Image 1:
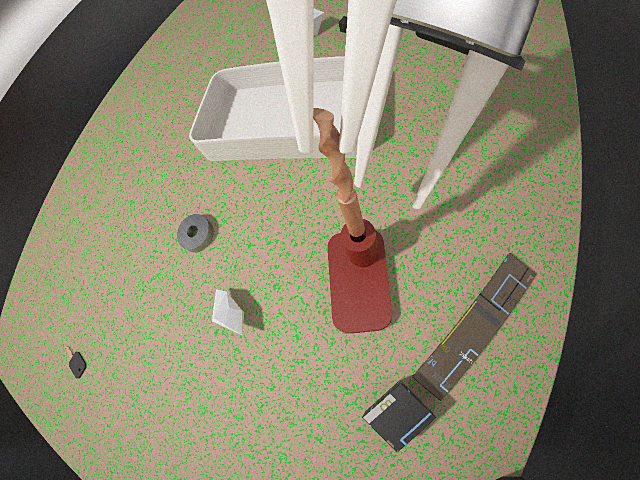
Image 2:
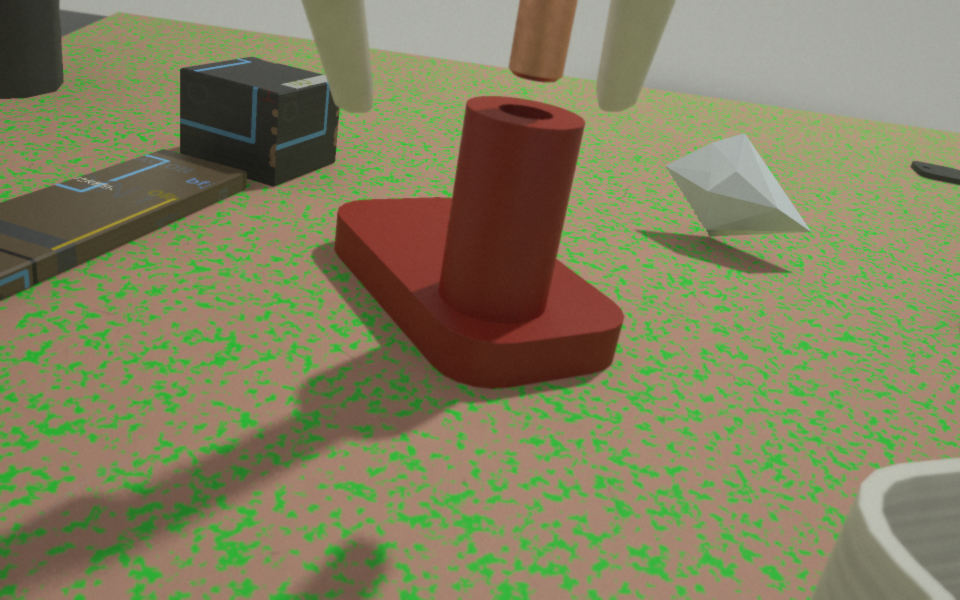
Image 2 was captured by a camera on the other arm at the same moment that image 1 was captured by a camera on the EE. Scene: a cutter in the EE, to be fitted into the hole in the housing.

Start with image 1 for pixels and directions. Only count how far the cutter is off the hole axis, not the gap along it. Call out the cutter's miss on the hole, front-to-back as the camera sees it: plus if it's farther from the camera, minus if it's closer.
+0.9 mm
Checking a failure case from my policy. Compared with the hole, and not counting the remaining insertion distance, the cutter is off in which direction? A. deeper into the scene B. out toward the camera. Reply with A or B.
A
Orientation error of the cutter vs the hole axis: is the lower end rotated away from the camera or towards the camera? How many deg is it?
0°
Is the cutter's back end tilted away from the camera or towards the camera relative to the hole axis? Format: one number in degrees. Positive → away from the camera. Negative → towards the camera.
0
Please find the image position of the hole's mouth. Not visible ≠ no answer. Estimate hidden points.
(358, 234)
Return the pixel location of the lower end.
(356, 229)
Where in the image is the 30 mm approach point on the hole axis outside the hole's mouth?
(353, 218)
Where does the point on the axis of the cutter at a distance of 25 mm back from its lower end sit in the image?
(352, 215)
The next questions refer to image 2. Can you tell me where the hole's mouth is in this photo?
(525, 111)
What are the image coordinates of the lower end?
(534, 77)
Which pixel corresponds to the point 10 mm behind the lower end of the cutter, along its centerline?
(543, 26)
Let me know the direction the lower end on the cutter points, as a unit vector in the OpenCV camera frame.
[-0.15, 0.89, 0.43]
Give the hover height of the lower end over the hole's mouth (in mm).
7.5
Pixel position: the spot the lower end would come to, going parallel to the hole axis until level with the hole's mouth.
(528, 113)
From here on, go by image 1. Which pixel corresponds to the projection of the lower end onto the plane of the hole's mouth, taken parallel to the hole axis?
(357, 233)
